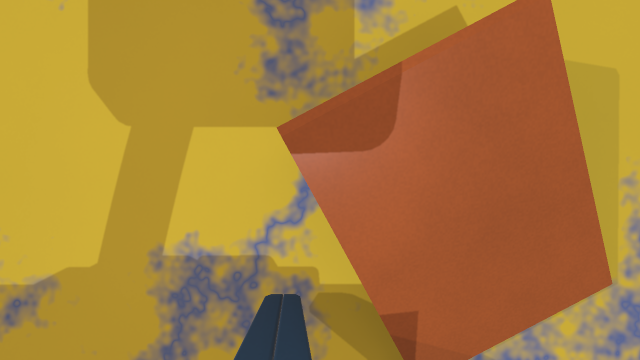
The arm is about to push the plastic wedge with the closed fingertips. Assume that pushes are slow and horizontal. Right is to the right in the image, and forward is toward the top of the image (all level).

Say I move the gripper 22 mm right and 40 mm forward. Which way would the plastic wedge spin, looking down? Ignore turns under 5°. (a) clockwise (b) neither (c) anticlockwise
a
